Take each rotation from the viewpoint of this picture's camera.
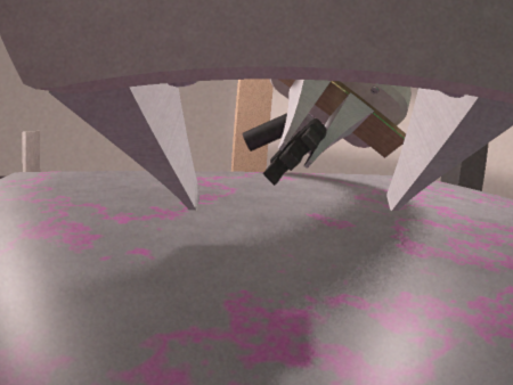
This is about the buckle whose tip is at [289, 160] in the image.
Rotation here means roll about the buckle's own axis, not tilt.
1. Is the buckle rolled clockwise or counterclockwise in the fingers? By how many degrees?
Clockwise, 11°

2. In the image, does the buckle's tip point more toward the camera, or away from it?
Toward

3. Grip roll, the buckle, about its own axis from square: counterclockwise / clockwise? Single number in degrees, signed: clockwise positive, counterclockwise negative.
11
